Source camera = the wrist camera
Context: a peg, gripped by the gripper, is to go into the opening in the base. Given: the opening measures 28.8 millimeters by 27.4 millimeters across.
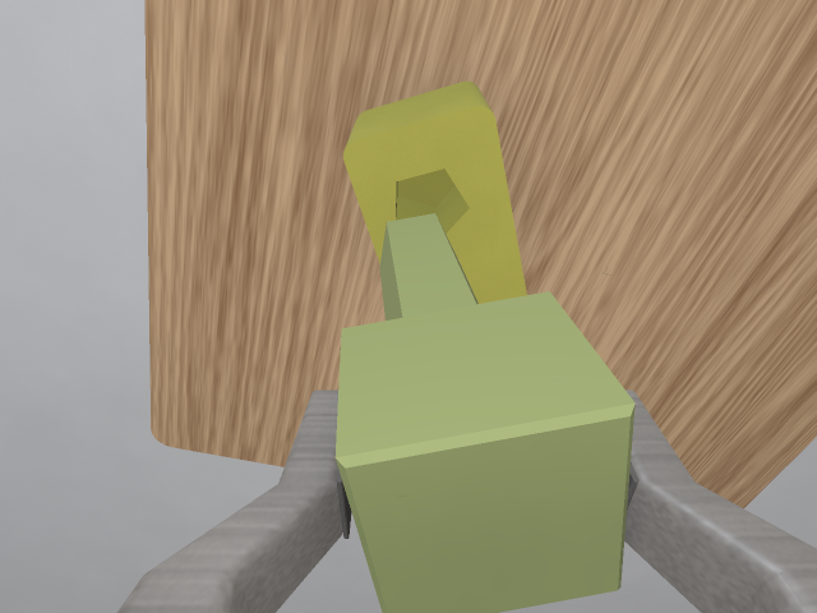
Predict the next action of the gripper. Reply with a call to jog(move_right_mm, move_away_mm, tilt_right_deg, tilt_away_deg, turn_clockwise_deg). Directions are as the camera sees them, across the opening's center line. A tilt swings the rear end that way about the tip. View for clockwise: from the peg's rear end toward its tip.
jog(5.1, -1.9, -6, 5, -7)

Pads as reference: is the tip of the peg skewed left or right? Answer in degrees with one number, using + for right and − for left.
-5.3
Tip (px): [415, 249]
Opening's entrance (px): [429, 206]
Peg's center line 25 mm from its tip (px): [425, 281]
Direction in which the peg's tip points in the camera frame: [-0.09, -0.47, 0.88]
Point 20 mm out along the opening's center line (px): [430, 228]
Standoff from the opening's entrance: 30.8 mm
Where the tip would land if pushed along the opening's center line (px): [415, 211]
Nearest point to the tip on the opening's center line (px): [431, 242]
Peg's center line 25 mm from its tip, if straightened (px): [416, 289]
